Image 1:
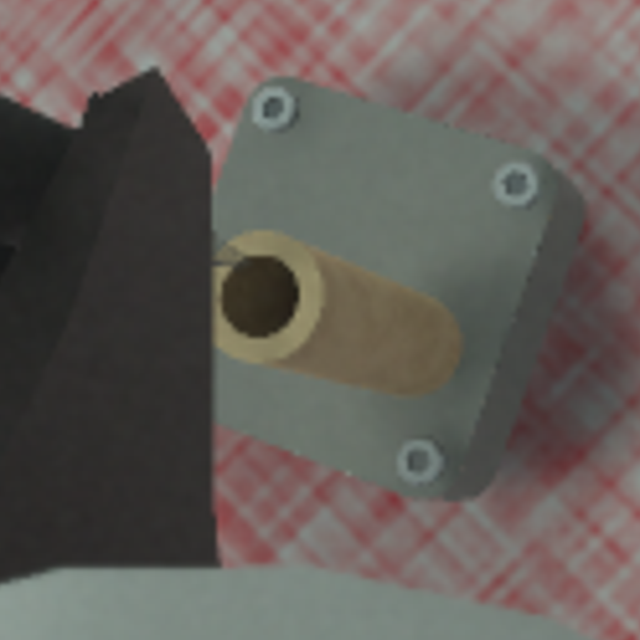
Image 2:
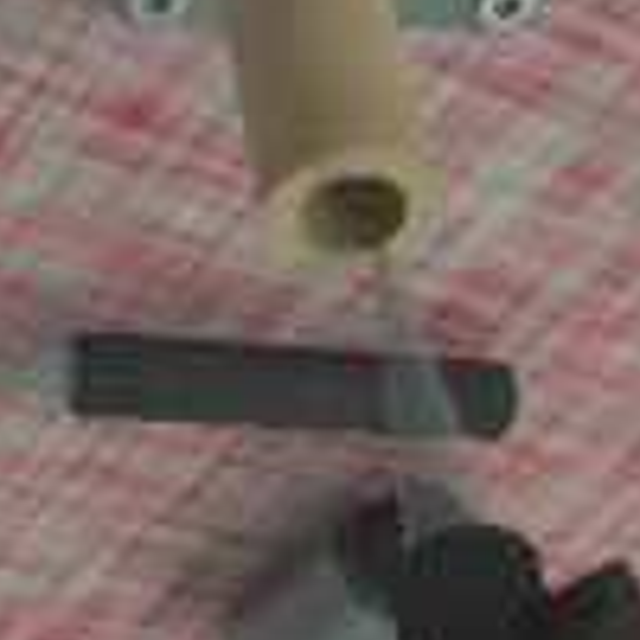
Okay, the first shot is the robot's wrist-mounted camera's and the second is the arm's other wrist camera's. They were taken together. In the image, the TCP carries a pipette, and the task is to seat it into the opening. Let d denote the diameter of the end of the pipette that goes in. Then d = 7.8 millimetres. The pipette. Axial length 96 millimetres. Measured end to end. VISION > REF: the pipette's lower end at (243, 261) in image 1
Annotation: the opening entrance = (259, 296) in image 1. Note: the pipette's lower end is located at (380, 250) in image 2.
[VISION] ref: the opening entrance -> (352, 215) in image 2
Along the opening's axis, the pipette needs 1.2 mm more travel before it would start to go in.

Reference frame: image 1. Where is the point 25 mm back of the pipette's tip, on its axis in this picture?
(148, 226)

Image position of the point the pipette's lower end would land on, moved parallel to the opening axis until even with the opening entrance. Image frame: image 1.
(247, 263)

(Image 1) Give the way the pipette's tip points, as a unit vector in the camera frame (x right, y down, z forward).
[0.28, 0.23, 0.93]

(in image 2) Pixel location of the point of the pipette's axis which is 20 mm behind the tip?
(427, 441)

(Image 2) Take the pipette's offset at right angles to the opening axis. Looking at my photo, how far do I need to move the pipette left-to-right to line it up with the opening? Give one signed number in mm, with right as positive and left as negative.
-1.6 mm

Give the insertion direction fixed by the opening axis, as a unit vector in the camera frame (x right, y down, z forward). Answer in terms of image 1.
[0.28, 0.23, 0.93]

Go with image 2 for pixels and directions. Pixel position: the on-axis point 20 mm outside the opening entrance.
(397, 406)

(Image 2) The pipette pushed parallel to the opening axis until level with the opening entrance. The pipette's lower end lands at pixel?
(378, 239)

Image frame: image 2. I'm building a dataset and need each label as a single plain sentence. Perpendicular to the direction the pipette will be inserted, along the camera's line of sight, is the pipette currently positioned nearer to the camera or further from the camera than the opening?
It is positioned further from the camera.

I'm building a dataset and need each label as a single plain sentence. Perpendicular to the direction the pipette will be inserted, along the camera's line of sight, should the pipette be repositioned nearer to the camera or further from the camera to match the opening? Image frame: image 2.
It should be repositioned nearer to the camera.

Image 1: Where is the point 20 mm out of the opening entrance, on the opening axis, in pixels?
(186, 272)
